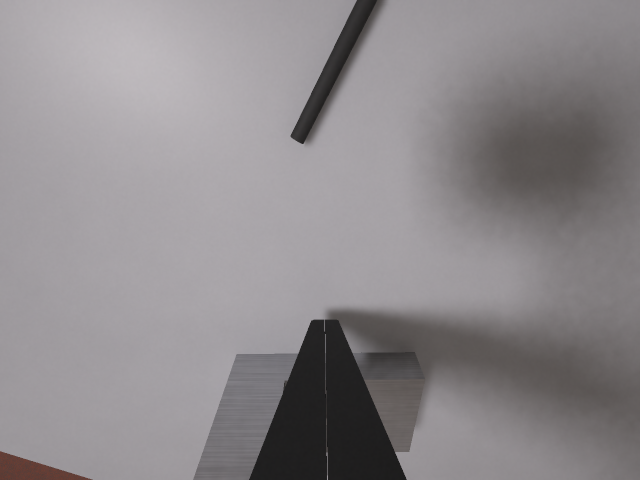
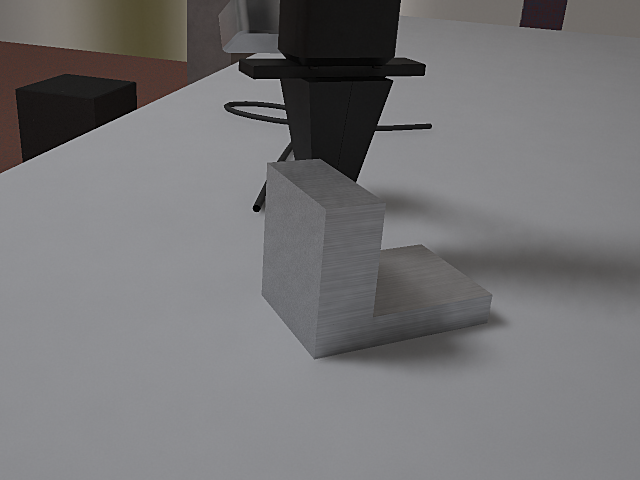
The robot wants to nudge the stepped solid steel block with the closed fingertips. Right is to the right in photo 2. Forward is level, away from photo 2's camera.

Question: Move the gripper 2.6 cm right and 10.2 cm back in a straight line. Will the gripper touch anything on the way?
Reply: Yes
